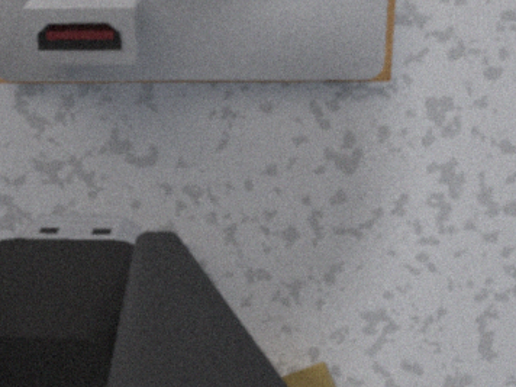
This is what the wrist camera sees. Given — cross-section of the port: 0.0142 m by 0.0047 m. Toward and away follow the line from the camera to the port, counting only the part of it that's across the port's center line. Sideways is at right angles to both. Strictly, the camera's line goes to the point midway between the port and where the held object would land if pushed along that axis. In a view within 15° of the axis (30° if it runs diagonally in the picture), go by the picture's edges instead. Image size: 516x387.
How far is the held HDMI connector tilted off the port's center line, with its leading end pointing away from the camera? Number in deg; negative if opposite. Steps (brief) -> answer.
If it were straight, the held HDMI connector would be seen about 27° from end-on
It's seen about 32° from end-on
Its tail end leans 32 - 27 = 5° farther from the camera, so its leading end points closer to the camera
Answer: -5
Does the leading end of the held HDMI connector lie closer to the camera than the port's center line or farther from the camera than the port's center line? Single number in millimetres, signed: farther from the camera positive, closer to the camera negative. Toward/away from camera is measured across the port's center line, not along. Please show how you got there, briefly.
Leading end at [84, 229], port at [78, 36]
Gap along the axis ≈ 62.8 mm
Pushed straight in, it lands at [139, 69]
Its miss has a component of 4.1 px farther from the camera
Scale that way ≈ 5.73 px/mm
Offset = 4.1 / 5.73 = 0.7 mm
Answer: 0.7
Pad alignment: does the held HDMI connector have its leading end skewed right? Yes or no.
Yes
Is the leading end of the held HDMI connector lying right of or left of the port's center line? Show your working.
Leading end at [84, 229], port at [78, 36]
Gap along the axis ≈ 62.8 mm
Pushed straight in, it lands at [139, 69]
Its miss has a component of 68.8 px right
Scale that way ≈ 6.01 px/mm
Offset = 68.8 / 6.01 = 11.4 mm
Answer: Right
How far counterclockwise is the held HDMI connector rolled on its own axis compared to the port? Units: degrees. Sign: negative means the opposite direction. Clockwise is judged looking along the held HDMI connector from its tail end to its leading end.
1
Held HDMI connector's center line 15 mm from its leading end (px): [57, 299]
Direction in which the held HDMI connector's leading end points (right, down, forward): [0.14, -0.51, 0.85]
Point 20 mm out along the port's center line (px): [58, 73]
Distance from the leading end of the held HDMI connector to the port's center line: 11.5 mm
